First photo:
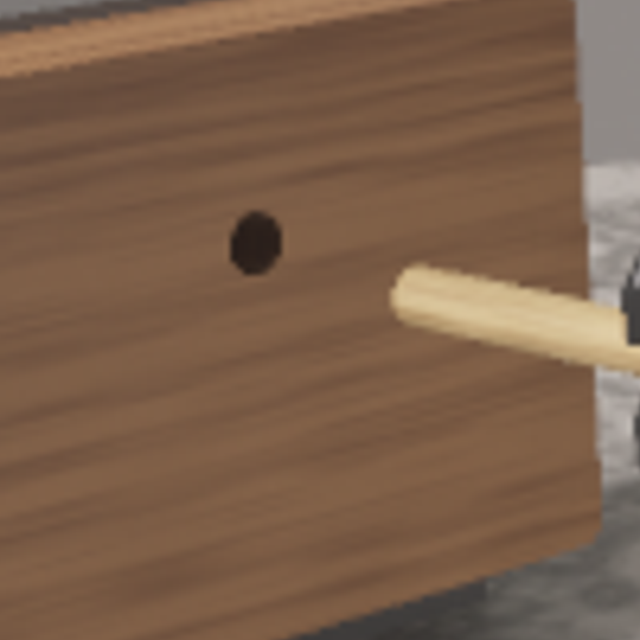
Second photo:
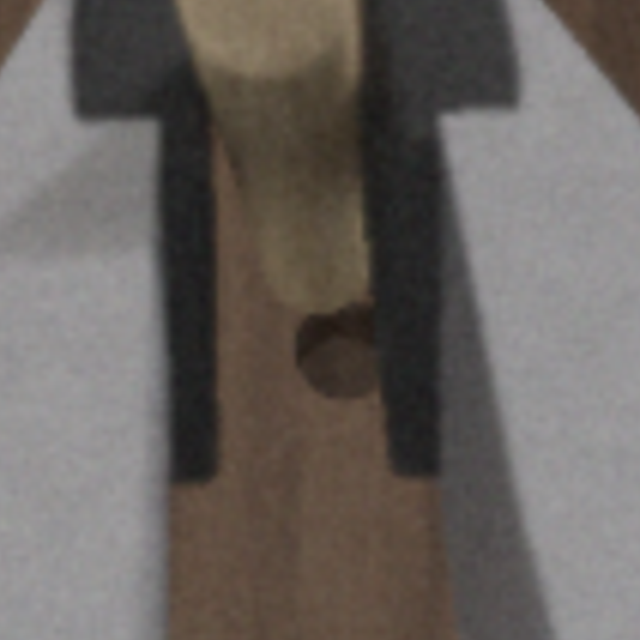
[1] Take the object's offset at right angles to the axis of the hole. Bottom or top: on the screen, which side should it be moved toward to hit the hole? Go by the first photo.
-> top

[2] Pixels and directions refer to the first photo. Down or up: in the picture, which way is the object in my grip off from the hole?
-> down

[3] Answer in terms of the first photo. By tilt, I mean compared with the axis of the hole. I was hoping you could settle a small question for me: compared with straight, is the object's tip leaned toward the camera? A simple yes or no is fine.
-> Yes

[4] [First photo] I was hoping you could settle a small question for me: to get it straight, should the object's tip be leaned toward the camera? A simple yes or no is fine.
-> No
